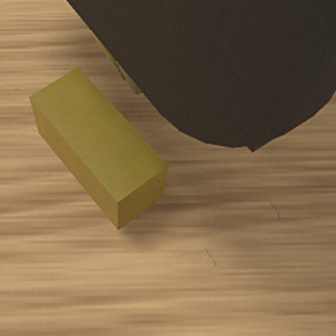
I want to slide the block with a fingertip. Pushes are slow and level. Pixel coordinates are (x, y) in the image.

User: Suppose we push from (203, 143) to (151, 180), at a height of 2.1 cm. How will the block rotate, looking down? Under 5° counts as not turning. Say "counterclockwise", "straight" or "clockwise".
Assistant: clockwise
